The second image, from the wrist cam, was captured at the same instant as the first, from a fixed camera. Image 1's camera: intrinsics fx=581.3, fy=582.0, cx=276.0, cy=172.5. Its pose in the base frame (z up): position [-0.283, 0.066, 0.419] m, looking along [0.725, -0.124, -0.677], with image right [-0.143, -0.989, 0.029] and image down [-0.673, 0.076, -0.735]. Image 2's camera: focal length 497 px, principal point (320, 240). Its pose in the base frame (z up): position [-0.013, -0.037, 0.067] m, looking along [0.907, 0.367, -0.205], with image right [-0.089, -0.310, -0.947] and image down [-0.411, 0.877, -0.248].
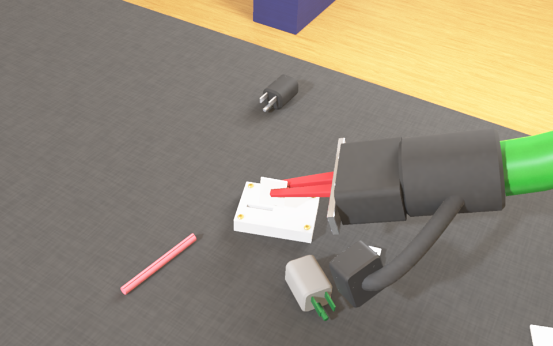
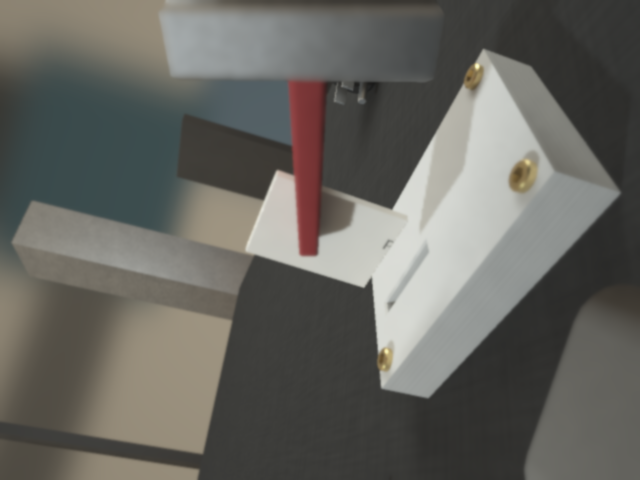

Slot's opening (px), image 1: (259, 207)
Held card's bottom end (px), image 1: (271, 205)
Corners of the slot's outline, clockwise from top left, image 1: (247, 203), (273, 207), (272, 210), (246, 206)
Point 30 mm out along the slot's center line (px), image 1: (260, 184)
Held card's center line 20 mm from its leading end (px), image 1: (273, 189)
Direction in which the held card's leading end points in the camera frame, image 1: [-0.08, 0.75, 0.66]
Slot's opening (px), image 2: (404, 279)
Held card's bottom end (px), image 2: (384, 253)
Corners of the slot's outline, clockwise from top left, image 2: (425, 241), (427, 252), (386, 313), (385, 302)
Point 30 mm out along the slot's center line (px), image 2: (301, 252)
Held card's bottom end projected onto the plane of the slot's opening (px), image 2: (429, 265)
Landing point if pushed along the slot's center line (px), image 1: (271, 213)

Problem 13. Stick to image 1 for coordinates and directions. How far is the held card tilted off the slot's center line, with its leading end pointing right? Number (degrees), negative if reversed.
-3.0

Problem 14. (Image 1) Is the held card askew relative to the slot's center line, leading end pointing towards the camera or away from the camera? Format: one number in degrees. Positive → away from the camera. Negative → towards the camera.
-1.0

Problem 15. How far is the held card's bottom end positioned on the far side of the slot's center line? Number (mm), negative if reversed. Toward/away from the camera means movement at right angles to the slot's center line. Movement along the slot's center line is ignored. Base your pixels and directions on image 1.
-9

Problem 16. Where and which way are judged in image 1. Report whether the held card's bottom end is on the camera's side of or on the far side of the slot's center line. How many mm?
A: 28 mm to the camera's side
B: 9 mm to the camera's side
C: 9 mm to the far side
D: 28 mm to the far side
B
